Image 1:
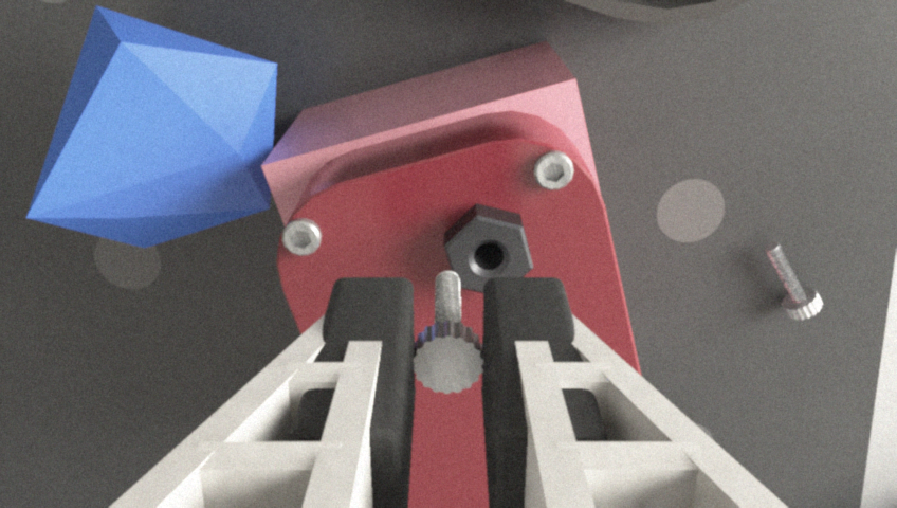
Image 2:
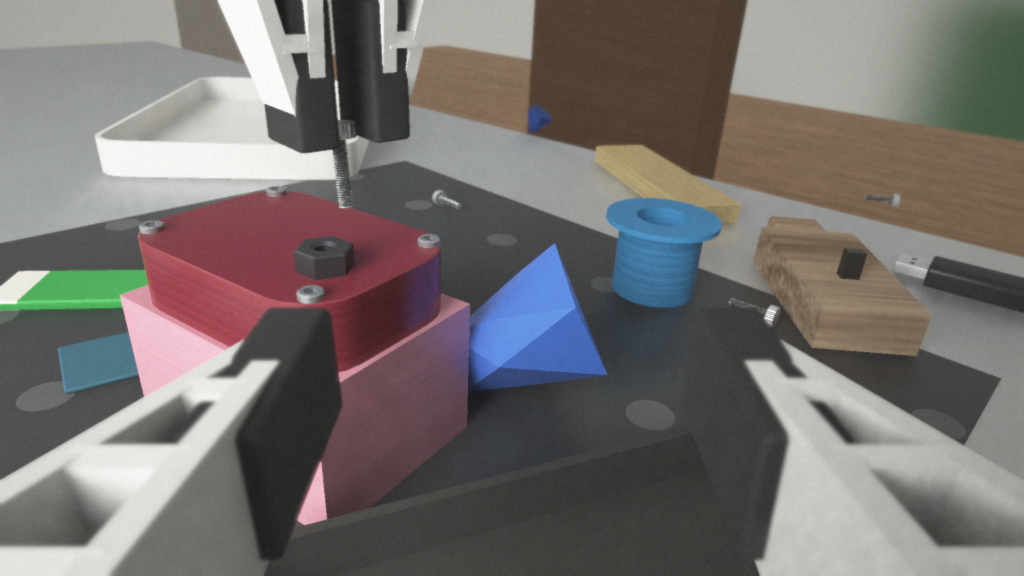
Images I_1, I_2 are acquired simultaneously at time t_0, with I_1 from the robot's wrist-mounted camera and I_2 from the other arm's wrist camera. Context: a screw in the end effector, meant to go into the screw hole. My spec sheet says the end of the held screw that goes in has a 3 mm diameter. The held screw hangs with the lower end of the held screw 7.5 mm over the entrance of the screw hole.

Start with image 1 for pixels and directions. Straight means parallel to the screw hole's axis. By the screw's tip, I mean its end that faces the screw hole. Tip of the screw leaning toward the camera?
Yes
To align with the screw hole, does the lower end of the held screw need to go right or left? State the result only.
Right
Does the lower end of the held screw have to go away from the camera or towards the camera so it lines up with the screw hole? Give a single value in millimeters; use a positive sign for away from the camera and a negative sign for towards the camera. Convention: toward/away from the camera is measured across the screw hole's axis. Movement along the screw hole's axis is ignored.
0.7
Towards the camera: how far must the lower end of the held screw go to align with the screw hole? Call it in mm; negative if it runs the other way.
-0.7
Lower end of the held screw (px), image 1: (447,280)
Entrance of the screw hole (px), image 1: (489,258)
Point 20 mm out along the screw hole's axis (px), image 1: (498,334)
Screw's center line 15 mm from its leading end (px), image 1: (447,356)
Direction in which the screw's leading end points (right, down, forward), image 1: [0.00, -0.49, 0.87]
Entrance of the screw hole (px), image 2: (323,246)
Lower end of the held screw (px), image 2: (346,206)
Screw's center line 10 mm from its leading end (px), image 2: (340,156)
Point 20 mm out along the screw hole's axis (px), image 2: (315,147)
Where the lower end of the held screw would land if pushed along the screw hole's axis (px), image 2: (348,241)
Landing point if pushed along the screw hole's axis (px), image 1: (447,255)
